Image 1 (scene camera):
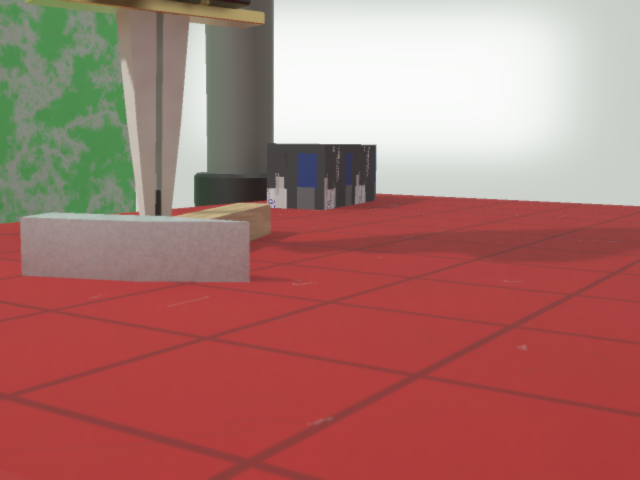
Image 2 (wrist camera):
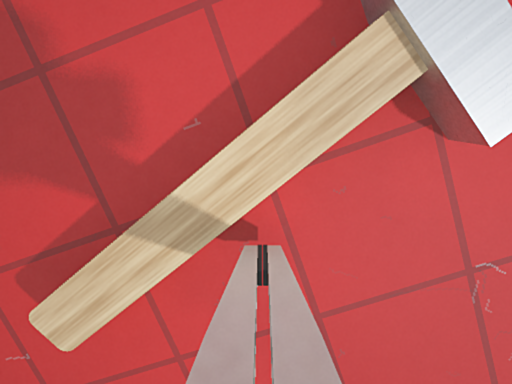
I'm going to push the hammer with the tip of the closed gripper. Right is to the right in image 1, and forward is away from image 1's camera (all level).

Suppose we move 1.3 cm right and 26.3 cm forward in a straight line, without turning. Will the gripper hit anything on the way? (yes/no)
no
